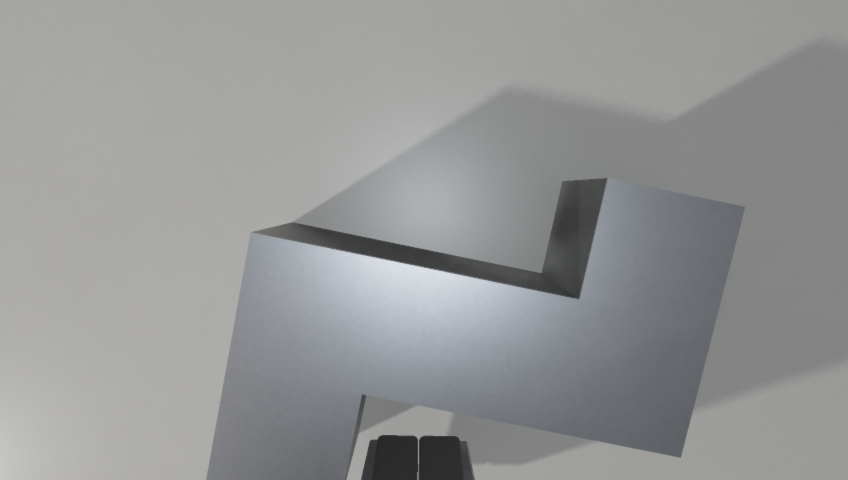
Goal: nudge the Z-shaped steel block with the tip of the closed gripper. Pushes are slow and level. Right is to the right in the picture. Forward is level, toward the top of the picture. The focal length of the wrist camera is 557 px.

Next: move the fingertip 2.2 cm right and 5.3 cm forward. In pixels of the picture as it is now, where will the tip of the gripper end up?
[516, 244]

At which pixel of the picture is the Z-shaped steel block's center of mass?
[463, 325]

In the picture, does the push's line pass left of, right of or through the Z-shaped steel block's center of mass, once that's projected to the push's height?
Right of it

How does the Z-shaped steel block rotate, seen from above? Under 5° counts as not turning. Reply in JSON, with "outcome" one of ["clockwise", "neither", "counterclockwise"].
{"outcome": "counterclockwise"}

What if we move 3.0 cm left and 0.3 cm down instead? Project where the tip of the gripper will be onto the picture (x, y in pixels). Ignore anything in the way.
[287, 472]

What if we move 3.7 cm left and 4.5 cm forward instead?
[252, 281]

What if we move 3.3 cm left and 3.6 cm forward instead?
[268, 322]
